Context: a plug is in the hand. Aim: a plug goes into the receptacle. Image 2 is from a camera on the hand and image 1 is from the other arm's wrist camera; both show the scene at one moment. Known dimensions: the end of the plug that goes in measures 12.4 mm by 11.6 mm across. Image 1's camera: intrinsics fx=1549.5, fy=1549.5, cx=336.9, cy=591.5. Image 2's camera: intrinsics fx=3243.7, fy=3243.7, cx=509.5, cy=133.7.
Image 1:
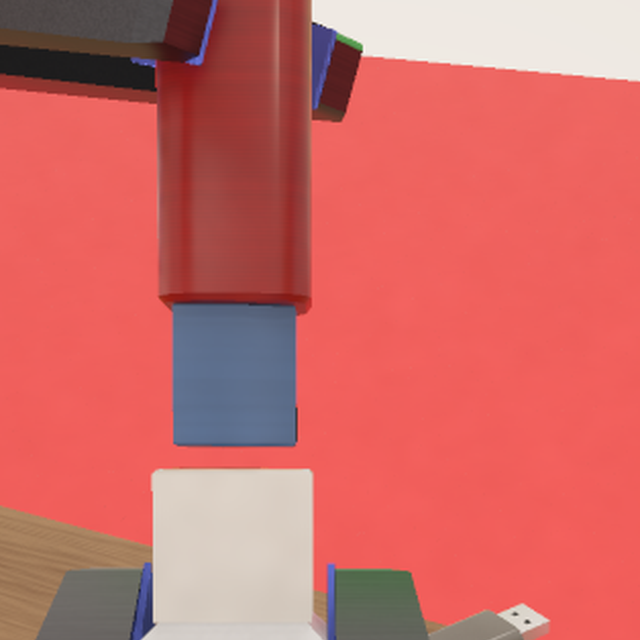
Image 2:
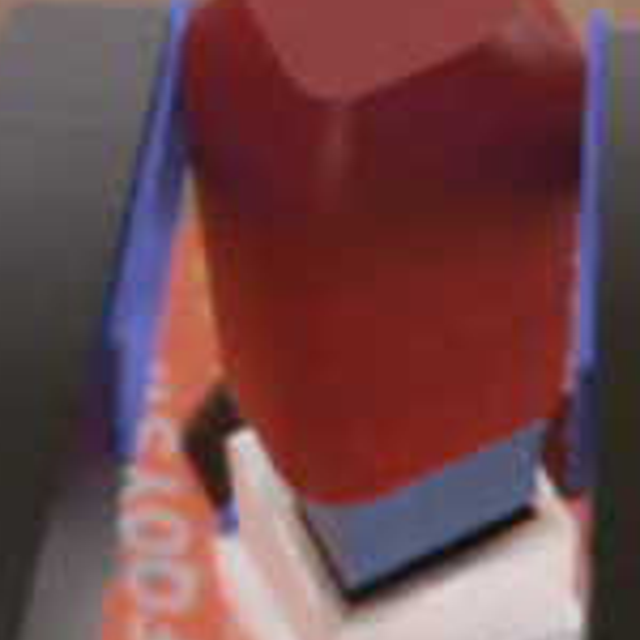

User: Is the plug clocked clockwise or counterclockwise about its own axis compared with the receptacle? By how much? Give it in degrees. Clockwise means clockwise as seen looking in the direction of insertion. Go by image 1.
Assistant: 0°

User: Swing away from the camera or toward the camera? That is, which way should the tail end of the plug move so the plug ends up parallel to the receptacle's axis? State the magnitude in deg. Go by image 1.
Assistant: 0°

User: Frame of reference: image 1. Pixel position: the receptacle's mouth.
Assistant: (236, 469)

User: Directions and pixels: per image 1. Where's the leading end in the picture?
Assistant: (237, 446)

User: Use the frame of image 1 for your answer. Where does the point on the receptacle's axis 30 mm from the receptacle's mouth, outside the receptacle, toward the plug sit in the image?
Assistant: (236, 160)

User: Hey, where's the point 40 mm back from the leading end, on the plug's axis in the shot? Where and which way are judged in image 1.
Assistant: (236, 32)

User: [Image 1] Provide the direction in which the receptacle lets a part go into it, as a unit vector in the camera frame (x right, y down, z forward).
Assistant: [0.00, 1.00, 0.09]

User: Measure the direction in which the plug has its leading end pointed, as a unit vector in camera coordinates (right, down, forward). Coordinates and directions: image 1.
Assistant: [0.00, 1.00, 0.08]

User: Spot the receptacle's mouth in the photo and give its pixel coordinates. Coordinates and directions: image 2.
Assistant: (400, 482)

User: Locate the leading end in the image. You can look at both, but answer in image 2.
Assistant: (397, 465)

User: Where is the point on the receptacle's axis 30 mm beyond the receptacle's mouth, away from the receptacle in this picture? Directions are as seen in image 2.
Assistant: (391, 236)

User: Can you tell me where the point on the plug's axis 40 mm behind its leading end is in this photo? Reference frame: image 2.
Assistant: (383, 113)

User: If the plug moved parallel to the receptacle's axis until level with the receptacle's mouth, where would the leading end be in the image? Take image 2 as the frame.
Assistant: (398, 482)

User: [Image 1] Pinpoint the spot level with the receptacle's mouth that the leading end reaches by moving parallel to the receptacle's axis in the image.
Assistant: (237, 469)
